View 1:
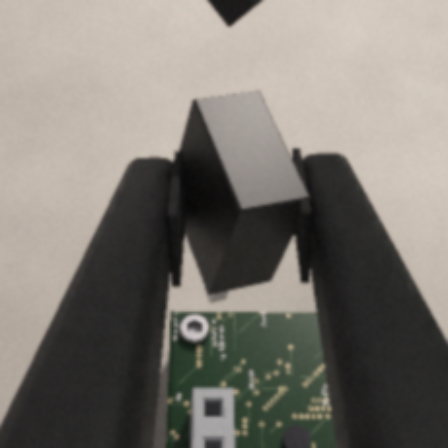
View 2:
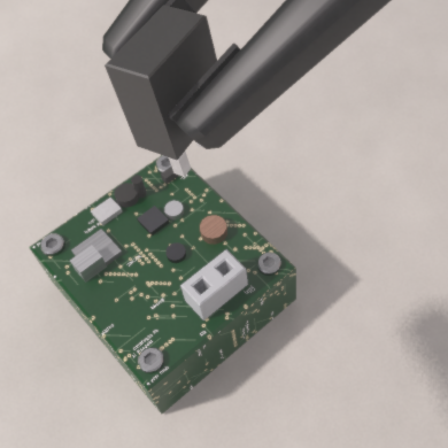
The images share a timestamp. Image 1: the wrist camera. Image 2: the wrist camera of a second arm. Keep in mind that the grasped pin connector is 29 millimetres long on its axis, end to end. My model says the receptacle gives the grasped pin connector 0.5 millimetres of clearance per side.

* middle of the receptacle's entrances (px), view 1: [213, 427]
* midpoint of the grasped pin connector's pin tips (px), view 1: [205, 270]
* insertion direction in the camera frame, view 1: [-0.07, 0.62, 0.78]
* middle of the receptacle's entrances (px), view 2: [213, 276]
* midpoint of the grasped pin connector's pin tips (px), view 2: [193, 156]
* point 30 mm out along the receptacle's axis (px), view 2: [200, 218]
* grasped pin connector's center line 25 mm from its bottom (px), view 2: [161, 56]
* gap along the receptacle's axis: 58 mm
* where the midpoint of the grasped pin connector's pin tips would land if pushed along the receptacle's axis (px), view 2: [220, 285]
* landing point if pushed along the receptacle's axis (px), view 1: [195, 425]

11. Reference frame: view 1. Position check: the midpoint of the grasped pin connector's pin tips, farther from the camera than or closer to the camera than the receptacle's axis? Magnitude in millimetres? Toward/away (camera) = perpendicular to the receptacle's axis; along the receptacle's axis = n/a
0 mm

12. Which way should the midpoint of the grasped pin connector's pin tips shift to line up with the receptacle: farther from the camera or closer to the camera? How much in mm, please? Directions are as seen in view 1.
0 mm

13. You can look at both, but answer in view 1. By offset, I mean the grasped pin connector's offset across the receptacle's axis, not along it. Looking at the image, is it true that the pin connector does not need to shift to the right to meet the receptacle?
No

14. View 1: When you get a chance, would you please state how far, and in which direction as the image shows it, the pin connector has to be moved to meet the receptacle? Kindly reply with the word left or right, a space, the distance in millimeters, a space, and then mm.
right 4 mm

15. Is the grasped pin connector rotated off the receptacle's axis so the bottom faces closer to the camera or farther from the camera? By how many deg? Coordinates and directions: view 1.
closer, 1°

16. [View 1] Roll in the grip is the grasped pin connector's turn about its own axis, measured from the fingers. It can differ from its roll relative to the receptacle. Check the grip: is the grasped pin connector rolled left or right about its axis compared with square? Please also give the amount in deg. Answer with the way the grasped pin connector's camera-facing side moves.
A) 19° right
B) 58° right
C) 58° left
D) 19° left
A

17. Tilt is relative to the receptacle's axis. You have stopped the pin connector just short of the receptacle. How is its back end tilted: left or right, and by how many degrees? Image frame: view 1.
Right, 9°

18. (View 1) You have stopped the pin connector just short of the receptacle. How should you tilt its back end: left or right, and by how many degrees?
Left, 9°

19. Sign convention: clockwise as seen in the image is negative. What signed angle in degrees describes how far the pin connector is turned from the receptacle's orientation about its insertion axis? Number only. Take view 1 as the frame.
19

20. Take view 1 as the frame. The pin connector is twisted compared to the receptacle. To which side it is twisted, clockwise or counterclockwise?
Counterclockwise
